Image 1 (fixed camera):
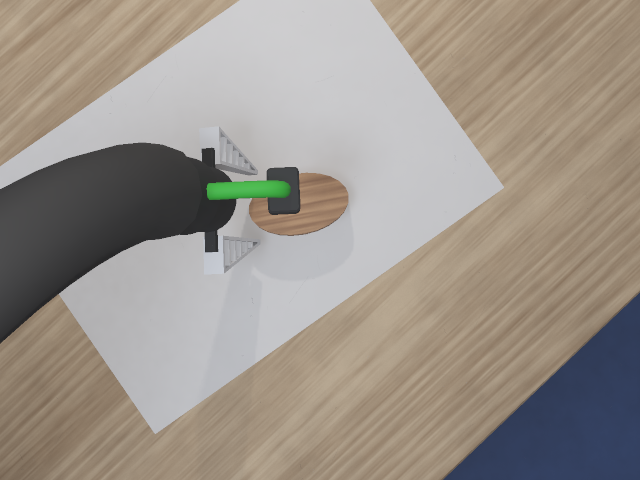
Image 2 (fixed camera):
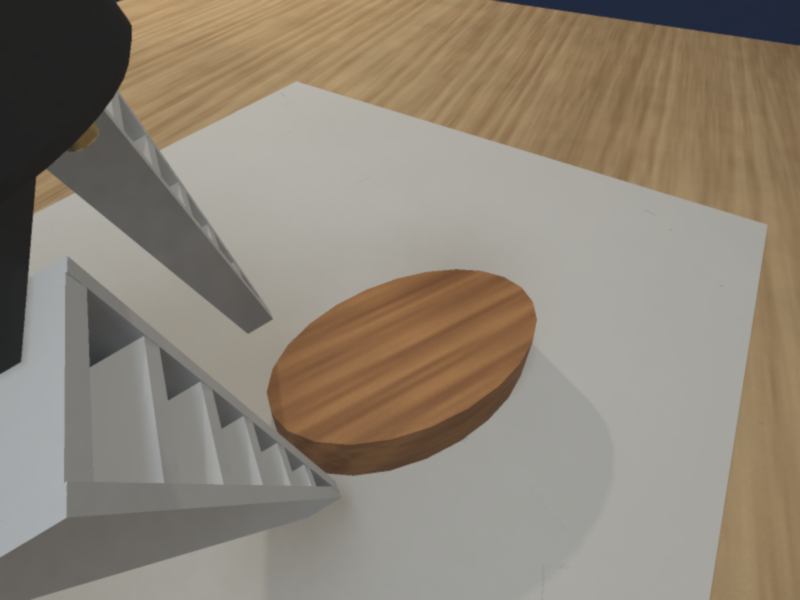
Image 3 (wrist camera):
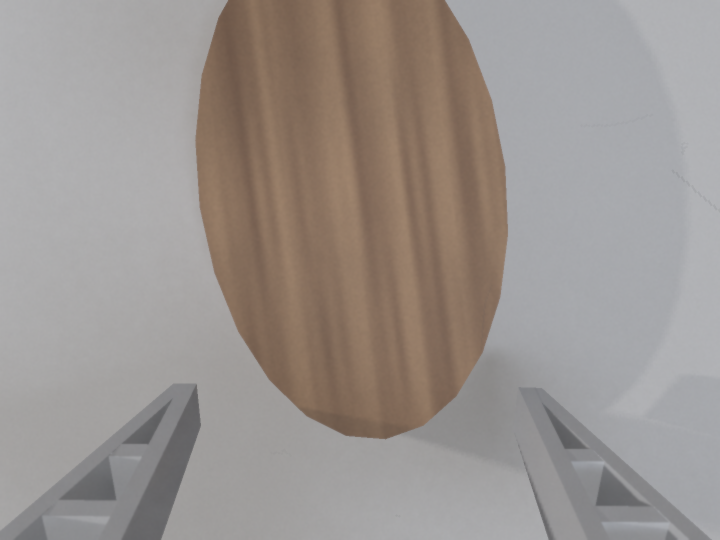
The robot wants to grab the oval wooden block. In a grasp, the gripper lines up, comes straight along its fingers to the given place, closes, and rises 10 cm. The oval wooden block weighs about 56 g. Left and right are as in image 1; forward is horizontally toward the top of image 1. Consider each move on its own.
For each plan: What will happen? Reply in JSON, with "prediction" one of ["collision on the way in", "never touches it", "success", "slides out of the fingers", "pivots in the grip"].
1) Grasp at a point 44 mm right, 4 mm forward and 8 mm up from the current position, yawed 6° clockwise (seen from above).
{"prediction": "never touches it"}
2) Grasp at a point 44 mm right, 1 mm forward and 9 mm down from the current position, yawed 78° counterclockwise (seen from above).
{"prediction": "collision on the way in"}
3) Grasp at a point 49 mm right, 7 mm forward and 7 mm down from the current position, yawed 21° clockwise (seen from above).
{"prediction": "collision on the way in"}
